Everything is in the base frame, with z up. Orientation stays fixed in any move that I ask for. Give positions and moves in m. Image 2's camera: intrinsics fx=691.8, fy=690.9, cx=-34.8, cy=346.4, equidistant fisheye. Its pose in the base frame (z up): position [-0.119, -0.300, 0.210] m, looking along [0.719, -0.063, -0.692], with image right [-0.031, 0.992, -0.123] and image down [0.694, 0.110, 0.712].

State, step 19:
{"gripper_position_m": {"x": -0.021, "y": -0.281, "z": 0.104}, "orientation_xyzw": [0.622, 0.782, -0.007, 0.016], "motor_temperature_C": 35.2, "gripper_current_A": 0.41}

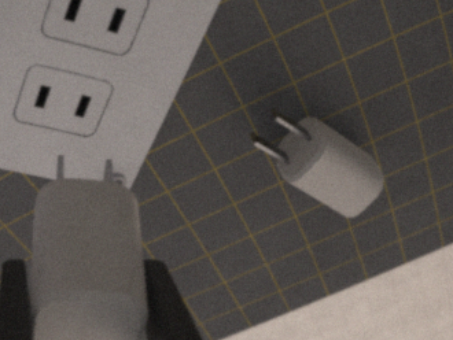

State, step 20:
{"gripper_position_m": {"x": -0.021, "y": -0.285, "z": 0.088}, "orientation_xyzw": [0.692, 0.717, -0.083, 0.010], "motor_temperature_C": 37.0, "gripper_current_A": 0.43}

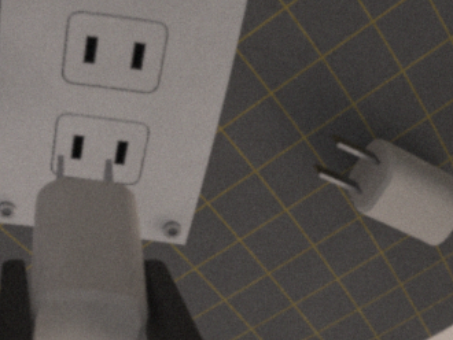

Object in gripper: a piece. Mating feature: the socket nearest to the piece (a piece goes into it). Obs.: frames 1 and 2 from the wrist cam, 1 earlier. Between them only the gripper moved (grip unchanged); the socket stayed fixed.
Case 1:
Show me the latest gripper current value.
0.43 A

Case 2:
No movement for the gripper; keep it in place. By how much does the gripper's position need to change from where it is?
{"x": 0.000, "y": 0.000, "z": 0.000}
